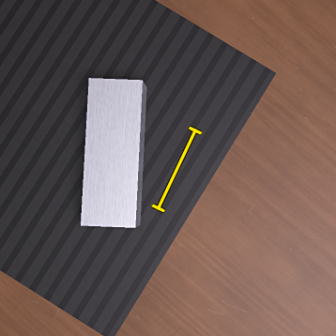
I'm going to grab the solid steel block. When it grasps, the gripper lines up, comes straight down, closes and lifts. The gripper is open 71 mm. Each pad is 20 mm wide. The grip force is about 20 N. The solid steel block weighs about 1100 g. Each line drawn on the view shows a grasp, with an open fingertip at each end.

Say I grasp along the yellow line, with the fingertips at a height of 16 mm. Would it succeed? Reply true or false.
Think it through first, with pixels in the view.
Open fingertips: [158, 208] and [195, 130]
Way in: clear.
Between the pads: nothing. They close 7 mm to the side of it.
Answer: false
